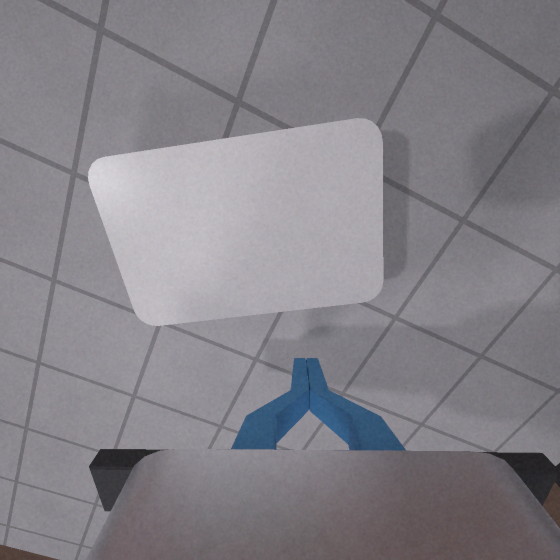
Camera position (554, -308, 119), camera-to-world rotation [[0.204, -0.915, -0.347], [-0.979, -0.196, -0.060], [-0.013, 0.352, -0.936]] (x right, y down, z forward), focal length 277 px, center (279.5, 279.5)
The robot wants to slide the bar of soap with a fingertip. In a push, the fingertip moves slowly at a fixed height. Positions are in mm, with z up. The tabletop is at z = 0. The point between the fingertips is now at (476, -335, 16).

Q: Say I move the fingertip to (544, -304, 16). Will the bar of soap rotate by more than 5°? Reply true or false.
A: true

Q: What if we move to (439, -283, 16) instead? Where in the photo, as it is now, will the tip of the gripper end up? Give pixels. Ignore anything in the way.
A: (183, 410)
